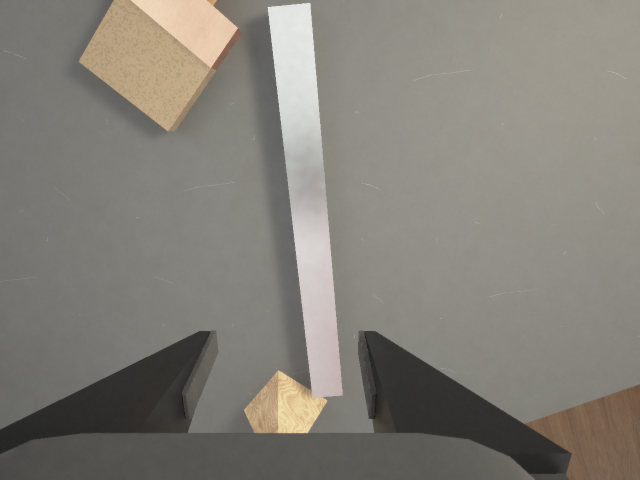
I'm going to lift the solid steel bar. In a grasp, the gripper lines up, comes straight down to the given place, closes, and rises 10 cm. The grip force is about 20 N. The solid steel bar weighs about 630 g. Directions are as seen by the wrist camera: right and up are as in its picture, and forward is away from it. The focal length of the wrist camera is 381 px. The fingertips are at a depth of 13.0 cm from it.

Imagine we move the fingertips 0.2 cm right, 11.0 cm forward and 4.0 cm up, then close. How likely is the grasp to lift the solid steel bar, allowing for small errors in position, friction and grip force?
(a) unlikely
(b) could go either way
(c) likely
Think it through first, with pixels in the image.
Open fingertips: (267, 231) and (343, 231)
Their height above the table: 1.9 cm
Way in: clear.
Between the pads: nothing. They close 0.6 cm short of it.
Answer: a

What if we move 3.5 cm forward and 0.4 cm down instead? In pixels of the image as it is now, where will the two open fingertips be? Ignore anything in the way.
(239, 328) and (349, 328)

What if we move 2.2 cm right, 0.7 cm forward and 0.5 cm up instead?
(284, 322) and (417, 322)

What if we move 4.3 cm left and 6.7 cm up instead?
(90, 145) and (231, 146)
